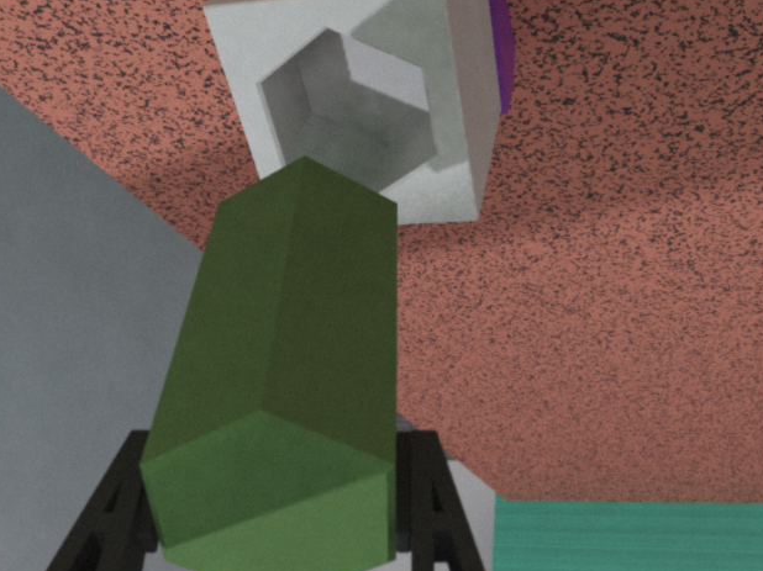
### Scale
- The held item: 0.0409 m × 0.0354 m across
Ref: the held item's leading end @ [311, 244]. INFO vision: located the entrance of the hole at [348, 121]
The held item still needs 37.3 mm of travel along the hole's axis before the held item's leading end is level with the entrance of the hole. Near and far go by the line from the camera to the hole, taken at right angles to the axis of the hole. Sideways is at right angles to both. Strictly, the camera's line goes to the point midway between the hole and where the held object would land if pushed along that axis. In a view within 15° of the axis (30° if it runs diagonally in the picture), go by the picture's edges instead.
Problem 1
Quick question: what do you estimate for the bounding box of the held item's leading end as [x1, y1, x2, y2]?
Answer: [227, 164, 392, 315]
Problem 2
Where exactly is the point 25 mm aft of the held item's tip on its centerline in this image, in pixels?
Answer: [301, 315]
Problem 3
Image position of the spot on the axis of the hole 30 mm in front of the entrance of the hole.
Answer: [317, 196]
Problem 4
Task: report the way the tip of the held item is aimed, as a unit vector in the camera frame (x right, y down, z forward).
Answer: [0.00, -0.66, 0.76]
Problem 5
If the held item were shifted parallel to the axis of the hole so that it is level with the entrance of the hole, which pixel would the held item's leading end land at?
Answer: [350, 147]
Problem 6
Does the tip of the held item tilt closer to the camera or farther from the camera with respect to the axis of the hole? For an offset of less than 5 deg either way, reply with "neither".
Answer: farther
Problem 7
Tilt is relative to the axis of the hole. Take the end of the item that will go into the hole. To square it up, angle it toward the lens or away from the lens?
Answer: Toward the lens
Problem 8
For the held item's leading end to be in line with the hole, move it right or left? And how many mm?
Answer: 2.5 mm left
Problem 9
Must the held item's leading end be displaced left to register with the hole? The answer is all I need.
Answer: yes
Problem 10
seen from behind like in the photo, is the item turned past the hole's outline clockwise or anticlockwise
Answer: clockwise
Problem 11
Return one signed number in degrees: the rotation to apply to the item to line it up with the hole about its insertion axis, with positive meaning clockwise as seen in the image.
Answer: -10
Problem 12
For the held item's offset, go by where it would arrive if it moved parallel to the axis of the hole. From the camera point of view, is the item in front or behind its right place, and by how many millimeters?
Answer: Behind, 6.3 mm
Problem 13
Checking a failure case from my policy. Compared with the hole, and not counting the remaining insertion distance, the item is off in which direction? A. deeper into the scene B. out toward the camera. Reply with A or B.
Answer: A
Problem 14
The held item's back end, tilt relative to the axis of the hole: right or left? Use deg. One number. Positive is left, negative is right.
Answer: -7
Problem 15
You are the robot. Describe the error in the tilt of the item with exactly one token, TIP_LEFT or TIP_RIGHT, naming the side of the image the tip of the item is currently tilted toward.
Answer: TIP_LEFT
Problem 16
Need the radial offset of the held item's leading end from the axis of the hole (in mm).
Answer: 6.8
